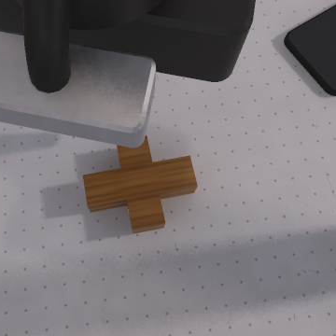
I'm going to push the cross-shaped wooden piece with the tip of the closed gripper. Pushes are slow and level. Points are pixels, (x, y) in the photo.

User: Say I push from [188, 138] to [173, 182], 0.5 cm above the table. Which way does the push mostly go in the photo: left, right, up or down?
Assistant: down

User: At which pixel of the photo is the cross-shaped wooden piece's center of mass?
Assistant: [139, 184]

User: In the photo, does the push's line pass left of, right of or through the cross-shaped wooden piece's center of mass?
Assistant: Right of it

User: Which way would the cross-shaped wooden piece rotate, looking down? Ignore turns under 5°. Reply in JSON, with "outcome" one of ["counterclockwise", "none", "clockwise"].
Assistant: {"outcome": "clockwise"}
